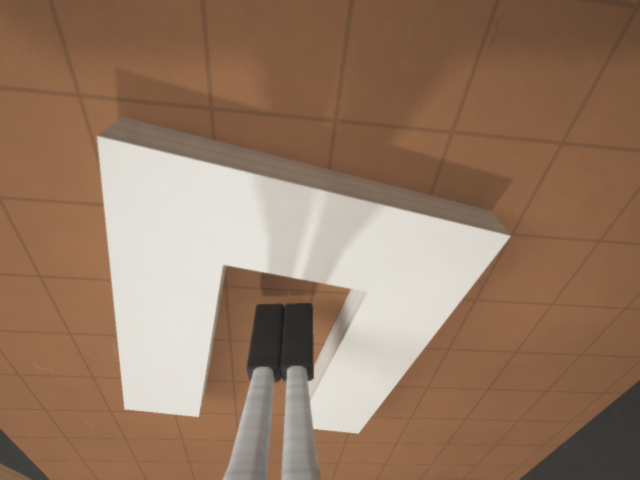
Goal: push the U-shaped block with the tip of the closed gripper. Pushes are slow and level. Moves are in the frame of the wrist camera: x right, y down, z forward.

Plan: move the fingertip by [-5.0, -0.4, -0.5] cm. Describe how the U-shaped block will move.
It slides along with almost no turn.
